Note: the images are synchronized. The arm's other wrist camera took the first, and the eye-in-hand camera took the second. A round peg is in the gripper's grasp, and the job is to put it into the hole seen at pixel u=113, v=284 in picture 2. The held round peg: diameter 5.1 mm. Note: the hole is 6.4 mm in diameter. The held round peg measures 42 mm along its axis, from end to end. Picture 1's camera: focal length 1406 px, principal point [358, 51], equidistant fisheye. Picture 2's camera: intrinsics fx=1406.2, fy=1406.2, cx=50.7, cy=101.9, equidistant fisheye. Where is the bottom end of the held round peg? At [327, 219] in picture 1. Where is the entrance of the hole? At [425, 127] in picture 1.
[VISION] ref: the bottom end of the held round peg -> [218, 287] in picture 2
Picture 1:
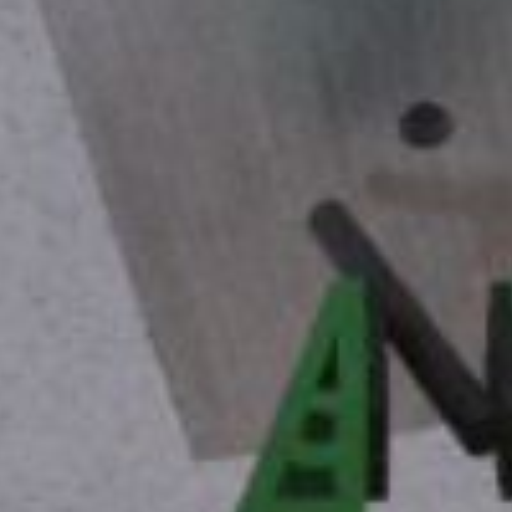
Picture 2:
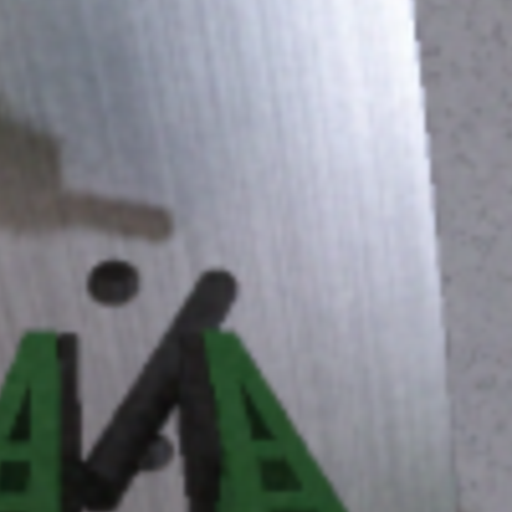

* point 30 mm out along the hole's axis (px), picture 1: [437, 267]
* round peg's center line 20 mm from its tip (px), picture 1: [395, 312]
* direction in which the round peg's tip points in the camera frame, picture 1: [-0.37, -0.39, 0.84]
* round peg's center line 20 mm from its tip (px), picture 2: [166, 374]
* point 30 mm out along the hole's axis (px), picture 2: [124, 418]
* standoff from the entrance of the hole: 11.5 mm
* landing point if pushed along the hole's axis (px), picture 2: [208, 242]
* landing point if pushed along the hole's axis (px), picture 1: [329, 169]

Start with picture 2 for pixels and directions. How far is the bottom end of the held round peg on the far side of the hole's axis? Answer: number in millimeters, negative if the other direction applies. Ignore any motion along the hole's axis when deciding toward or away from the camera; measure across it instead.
-3.8

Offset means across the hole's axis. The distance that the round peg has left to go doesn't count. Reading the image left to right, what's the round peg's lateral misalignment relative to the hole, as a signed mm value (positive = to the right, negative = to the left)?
+12.4 mm

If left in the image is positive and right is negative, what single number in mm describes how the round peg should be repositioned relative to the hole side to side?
+12.4 mm

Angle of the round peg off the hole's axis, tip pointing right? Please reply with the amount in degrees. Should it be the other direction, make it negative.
+22

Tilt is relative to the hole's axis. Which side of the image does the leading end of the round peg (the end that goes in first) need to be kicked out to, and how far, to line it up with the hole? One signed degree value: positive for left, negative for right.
22°
